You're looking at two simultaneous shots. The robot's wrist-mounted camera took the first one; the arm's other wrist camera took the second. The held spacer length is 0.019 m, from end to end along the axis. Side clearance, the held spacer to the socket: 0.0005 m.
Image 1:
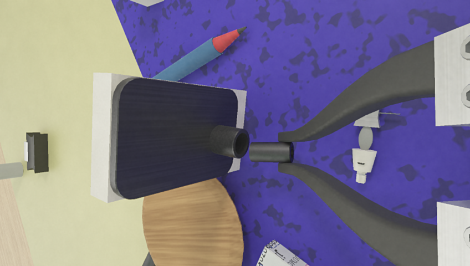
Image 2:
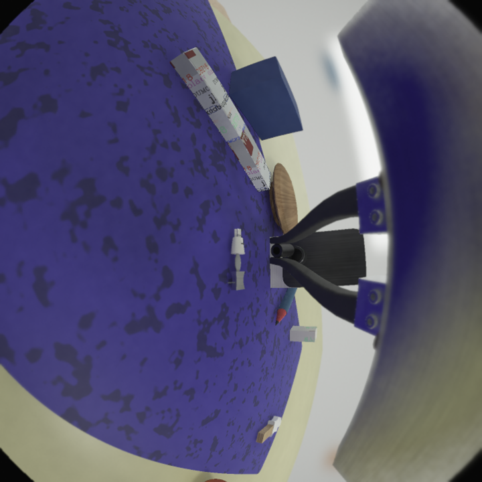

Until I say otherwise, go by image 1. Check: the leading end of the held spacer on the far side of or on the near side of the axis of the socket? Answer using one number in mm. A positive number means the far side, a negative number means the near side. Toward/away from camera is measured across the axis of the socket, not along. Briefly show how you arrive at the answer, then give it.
Image 1: tip at (252, 151), socket at (241, 143)
Image 2: tip at (288, 250), socket at (295, 255)
Let g be the gap along the axis, d the offset away from image 1's camera, and s the offset downward in image 1
s ≈ 2.8 mm
In image 1 it looks 5.9 mm out along the axis: 0.84 g + 0.55 d - 0.01 s = 5.9
In image 2 it looks 6.4 mm out along the axis: 0.24 g + 0.91 d + 0.33 s = 6.4
Solving: g = 3.8 mm, d = 5.0 mm
Answer: 5.0
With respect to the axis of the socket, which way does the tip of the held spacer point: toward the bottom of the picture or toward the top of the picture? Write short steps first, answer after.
Tip at (252, 151)
10 mm back along its center line: (272, 152)
If it were straight, that would be at (270, 155)
The difference has a component of 3.7 px toward the top of the picture
At about 2.13 px/mm, that's 3.7 / 2.13 = 1.7 mm
Its back end leans asin(1.7 / 10) = 10° that way, so its tip points toward the bottom of the picture
Answer: down
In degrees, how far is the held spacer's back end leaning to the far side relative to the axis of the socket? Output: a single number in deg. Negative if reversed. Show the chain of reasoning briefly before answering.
If it were straight, the held spacer would be seen about 59° from end-on
It's seen about 70° from end-on
Its back end leans 70 - 59 = 11° to the far side, so its tip points to the near side
Answer: 11
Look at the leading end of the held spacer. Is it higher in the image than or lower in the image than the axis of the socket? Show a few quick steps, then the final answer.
Tip at (252, 151), socket at (241, 143)
Gap along the axis ≈ 3.7 mm
Pushed straight in, it lands at (246, 150)
Its miss has a component of 5.7 px toward the bottom of the picture
Scale that way ≈ 2.05 px/mm
Offset = 5.7 / 2.05 = 2.8 mm
Answer: lower
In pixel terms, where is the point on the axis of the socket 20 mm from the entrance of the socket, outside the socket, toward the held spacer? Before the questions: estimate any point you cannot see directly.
(278, 151)
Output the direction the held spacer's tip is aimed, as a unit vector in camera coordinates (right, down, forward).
[-0.92, 0.01, 0.40]
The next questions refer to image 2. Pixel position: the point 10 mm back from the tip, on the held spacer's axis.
(282, 250)
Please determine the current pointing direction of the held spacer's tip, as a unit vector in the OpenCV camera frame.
[0.64, 0.02, 0.77]
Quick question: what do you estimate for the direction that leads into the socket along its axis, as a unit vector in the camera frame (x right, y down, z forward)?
[0.47, 0.18, 0.87]
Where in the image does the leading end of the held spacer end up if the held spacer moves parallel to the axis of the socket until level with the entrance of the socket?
(289, 250)
